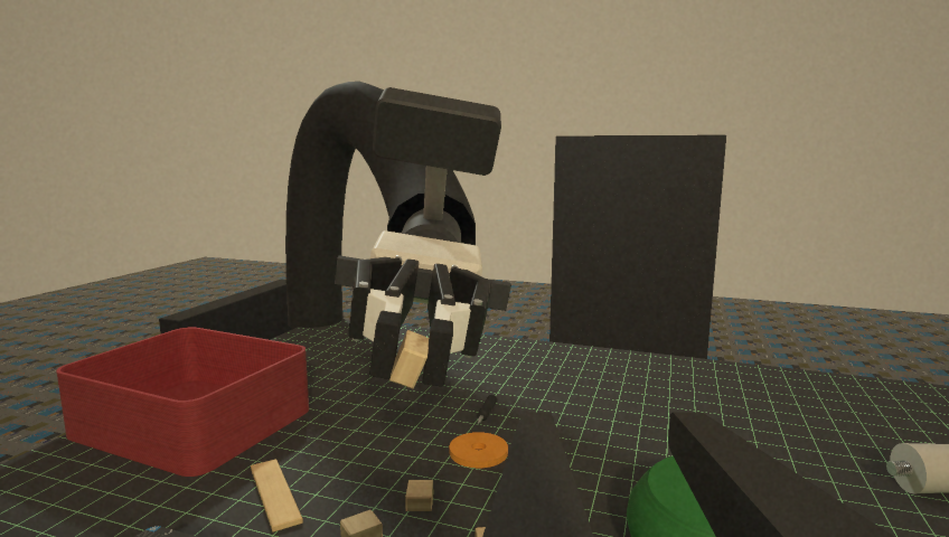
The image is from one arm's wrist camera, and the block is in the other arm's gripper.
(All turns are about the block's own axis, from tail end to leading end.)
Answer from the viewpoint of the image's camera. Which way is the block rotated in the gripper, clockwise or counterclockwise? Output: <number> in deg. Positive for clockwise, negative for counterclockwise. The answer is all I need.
13

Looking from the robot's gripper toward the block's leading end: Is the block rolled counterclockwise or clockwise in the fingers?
Counterclockwise

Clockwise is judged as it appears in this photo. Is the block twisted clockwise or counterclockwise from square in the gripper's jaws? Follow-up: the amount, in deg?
13 deg clockwise

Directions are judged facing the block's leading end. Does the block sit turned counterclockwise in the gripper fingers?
No
